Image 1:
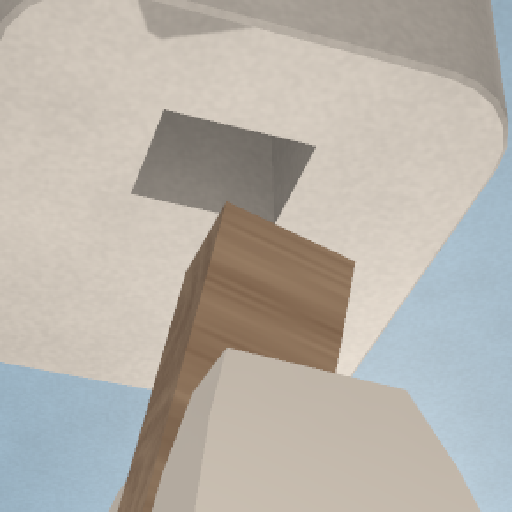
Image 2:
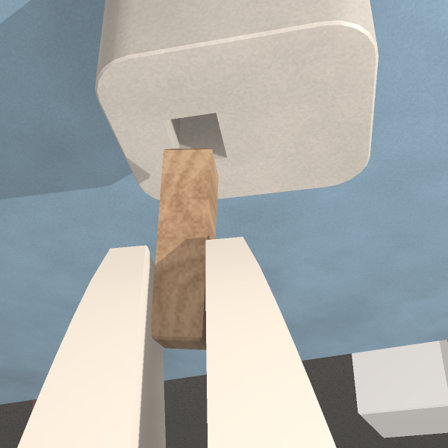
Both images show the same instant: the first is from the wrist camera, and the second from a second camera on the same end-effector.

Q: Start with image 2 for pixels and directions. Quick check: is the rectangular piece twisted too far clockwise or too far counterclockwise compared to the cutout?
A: clockwise
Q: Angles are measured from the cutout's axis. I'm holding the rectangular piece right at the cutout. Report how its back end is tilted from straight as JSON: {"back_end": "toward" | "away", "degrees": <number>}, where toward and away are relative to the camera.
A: {"back_end": "away", "degrees": 13}
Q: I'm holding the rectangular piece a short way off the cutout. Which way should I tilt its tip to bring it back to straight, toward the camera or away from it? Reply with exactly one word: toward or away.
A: away
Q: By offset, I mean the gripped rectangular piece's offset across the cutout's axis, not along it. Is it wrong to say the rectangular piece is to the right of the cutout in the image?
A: Yes
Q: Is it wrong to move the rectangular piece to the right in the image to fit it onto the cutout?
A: No
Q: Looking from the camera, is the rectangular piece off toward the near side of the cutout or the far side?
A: Near side
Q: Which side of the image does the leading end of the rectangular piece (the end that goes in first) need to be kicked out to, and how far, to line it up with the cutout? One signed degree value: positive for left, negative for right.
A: 2°
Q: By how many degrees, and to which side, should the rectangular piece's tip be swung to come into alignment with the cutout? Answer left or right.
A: 2 degrees, left
